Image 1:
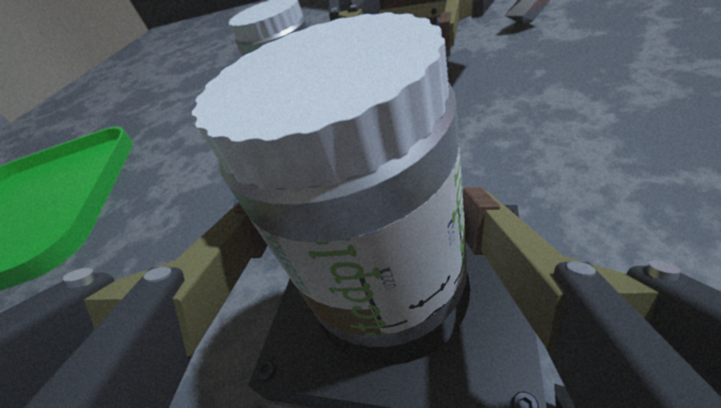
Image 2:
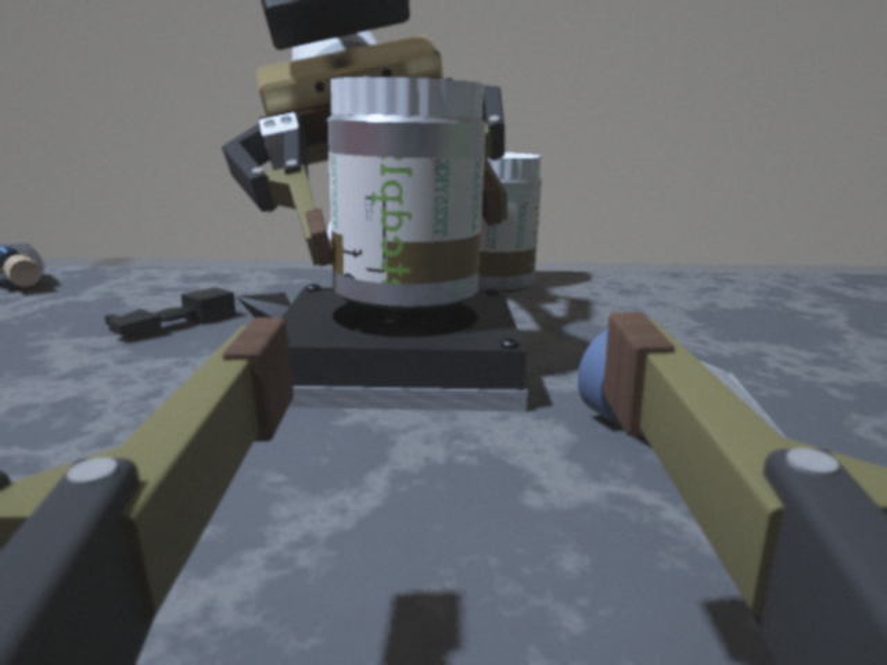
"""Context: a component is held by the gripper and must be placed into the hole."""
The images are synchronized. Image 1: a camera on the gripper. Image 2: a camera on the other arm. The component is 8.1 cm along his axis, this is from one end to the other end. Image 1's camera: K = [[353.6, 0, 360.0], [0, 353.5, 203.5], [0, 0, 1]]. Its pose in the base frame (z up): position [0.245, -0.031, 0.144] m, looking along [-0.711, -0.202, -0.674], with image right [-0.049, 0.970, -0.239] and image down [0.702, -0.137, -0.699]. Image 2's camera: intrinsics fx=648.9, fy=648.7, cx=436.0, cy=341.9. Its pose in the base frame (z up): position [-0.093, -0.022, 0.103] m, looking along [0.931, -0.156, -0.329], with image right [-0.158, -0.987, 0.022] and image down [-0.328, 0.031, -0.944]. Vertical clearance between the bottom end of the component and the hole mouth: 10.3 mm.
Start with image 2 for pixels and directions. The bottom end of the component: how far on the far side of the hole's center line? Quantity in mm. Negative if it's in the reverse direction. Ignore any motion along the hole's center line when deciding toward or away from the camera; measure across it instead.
0

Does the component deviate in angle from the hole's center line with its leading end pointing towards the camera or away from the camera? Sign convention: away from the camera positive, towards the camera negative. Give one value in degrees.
0

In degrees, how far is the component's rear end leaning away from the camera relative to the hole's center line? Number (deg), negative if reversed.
0

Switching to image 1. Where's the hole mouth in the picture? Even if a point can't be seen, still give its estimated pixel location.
(389, 286)

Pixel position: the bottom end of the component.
(384, 270)

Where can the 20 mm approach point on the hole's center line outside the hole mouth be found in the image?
(379, 255)

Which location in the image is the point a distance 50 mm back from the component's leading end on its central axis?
(349, 169)

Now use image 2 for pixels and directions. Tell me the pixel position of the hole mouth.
(405, 314)

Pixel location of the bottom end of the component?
(405, 290)

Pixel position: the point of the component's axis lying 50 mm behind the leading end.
(407, 166)

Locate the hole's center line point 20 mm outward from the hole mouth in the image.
(405, 267)

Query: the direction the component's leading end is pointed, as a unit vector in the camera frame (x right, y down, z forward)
[-0.02, 0.94, 0.33]

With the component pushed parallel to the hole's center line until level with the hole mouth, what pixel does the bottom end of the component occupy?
(405, 314)

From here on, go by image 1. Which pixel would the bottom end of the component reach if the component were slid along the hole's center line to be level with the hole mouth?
(389, 285)

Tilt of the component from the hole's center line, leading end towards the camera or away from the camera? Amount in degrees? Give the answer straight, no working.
0°
